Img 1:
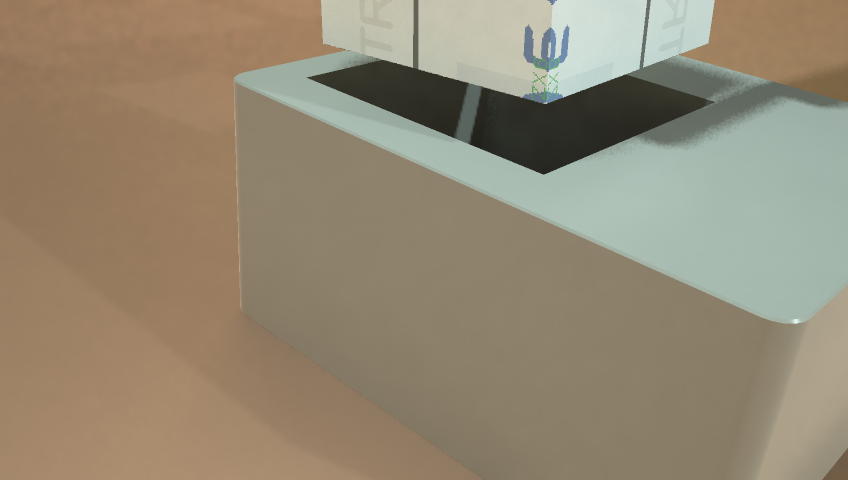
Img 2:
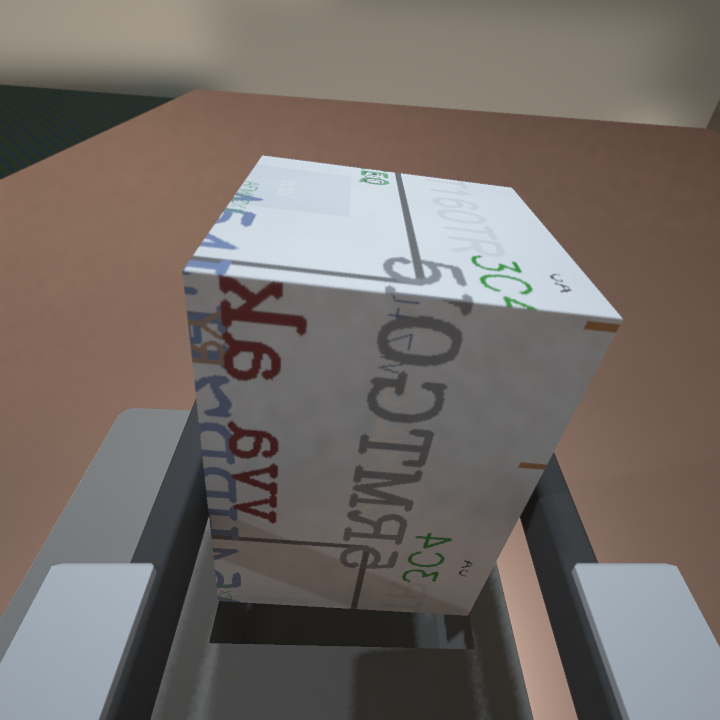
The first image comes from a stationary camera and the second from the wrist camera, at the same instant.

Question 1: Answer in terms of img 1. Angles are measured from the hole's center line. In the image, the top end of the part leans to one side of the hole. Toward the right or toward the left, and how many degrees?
Toward the left, 4°

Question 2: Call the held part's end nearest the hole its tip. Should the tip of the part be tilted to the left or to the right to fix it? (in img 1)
The tip should be tilted to the left.

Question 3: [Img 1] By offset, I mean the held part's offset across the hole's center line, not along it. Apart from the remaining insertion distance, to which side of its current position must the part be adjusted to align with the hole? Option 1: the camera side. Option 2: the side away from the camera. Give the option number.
2
